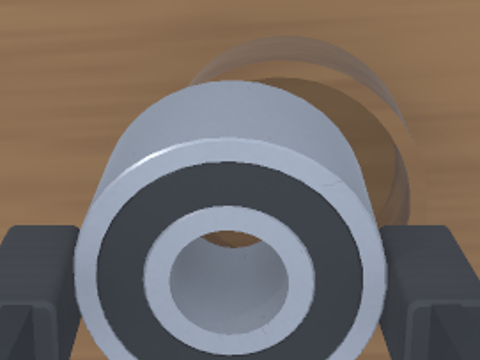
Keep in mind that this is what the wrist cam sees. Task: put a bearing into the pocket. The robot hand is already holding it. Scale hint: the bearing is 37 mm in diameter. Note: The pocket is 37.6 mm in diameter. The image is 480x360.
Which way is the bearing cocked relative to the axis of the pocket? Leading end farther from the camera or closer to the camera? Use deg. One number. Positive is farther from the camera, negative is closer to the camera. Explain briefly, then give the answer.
Leading end at (233, 203)
10 mm back along its center line: (231, 244)
If it were straight, that would be at (225, 234)
The difference has a component of 8.9 px farther from the camera
At about 7.4 px/mm, that's 8.9 / 7.4 = 1.2 mm
Its rear end leans asin(1.2 / 10) = 7° that way, so its leading end points closer to the camera
Answer: -7

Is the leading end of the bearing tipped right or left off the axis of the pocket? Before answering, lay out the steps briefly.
Leading end at (233, 203)
10 mm back along its center line: (231, 244)
If it were straight, that would be at (225, 234)
The difference has a component of 6.5 px right
At about 7.82 px/mm, that's 6.5 / 7.82 = 0.8 mm
Its rear end leans asin(0.8 / 10) = 5° that way, so its leading end points left
Answer: left

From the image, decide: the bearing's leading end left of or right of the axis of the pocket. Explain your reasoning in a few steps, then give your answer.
Leading end at (233, 203), pocket at (283, 199)
Gap along the axis ≈ 7.5 mm
Pushed straight in, it lands at (237, 184)
Its miss has a component of 47.2 px left
Scale that way ≈ 6.66 px/mm
Offset = 47.2 / 6.66 = 7.1 mm
Answer: left

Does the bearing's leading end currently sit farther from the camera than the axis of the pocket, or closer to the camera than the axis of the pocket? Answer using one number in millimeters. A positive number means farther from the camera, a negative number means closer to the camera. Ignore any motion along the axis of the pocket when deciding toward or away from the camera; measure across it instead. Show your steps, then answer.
Leading end at (233, 203), pocket at (283, 199)
Gap along the axis ≈ 7.5 mm
Pushed straight in, it lands at (237, 184)
Its miss has a component of 7.1 px closer to the camera
Scale that way ≈ 6.35 px/mm
Offset = 7.1 / 6.35 = 1.1 mm
Answer: -1.1
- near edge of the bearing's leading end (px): (251, 82)
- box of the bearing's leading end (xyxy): [103, 81, 364, 316]
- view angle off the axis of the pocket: 22 degrees
